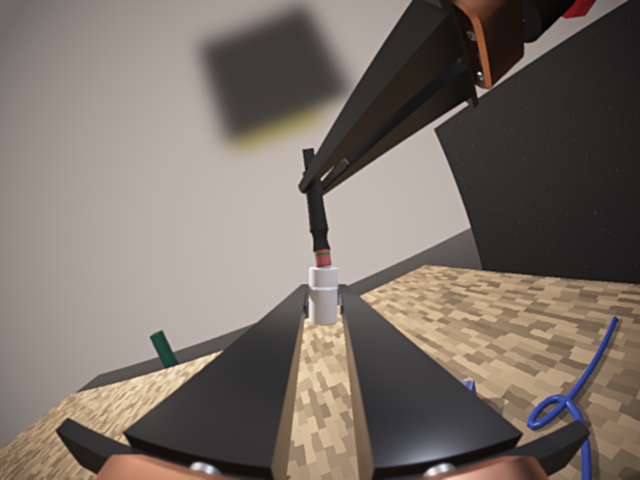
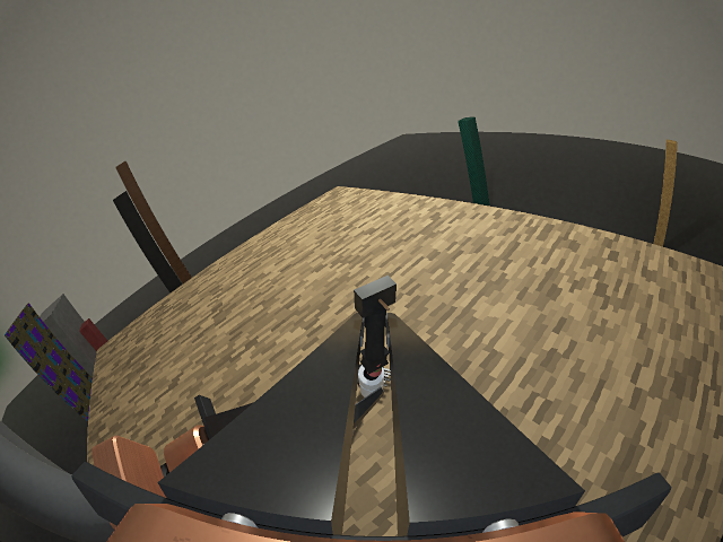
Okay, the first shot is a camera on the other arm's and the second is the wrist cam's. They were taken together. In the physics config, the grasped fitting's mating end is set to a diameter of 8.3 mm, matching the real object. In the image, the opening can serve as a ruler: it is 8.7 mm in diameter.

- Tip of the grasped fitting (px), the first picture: (324, 266)
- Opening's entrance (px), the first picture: (323, 267)
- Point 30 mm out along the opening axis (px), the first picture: (324, 210)
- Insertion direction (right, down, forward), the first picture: [0.00, 1.00, -0.05]
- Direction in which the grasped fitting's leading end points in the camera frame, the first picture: [0.13, 0.98, -0.16]
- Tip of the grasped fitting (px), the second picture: (374, 371)
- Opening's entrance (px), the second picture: (371, 373)
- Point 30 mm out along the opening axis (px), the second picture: (370, 350)
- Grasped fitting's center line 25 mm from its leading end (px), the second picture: (374, 344)
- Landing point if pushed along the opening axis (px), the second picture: (374, 371)
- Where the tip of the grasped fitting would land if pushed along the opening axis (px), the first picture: (324, 267)
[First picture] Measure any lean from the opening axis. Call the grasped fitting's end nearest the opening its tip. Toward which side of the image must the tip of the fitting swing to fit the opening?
Left
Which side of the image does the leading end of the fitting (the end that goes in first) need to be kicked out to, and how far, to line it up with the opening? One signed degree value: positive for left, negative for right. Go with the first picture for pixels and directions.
8°
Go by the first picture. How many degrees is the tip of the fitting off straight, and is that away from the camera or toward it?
6°, toward the camera
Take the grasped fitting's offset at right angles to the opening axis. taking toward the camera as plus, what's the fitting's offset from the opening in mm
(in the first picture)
-2.0 mm
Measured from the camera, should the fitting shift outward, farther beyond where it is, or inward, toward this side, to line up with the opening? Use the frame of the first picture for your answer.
Inward
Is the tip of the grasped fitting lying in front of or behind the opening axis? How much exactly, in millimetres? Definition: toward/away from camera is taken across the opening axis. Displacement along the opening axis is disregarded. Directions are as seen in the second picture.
1.0 mm behind
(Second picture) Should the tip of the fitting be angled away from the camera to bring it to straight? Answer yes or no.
yes
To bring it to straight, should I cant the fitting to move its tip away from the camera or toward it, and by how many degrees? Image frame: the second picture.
Tip away from the camera, 10°
